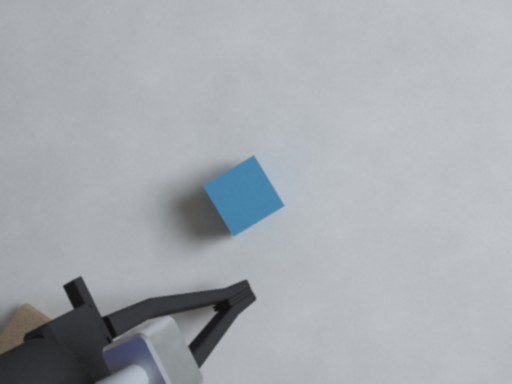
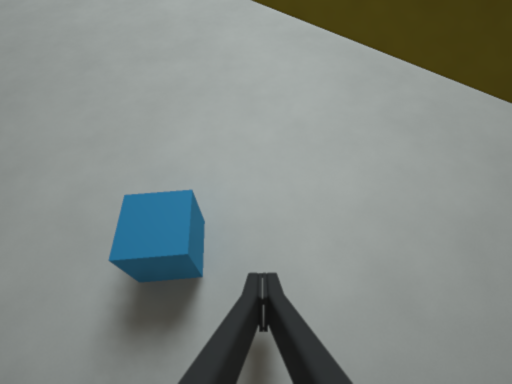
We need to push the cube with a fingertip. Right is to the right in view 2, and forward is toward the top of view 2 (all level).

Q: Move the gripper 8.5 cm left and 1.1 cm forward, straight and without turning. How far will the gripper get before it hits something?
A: About 3.7 cm

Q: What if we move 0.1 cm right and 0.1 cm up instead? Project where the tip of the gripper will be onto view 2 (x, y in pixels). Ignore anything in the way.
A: (264, 287)

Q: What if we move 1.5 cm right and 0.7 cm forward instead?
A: (290, 273)

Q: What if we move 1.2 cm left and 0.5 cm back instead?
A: (240, 297)
